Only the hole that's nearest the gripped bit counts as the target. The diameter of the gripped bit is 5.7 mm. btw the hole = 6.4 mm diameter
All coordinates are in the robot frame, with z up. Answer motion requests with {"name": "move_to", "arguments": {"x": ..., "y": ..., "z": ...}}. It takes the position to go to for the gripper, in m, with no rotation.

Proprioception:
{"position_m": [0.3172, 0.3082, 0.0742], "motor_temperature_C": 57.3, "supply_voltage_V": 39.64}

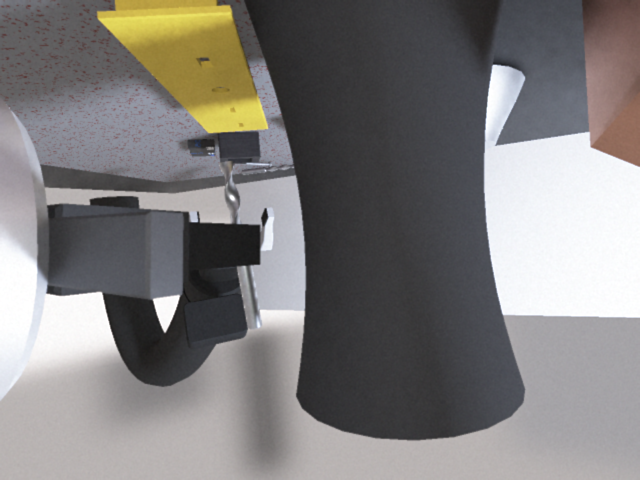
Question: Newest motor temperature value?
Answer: 57.3 C
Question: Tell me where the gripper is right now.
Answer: [0.3172, 0.3082, 0.0742]
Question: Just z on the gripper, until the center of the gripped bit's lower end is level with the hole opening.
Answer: {"name": "move_to", "arguments": {"x": 0.3172, "y": 0.3082, "z": 0.0475}}
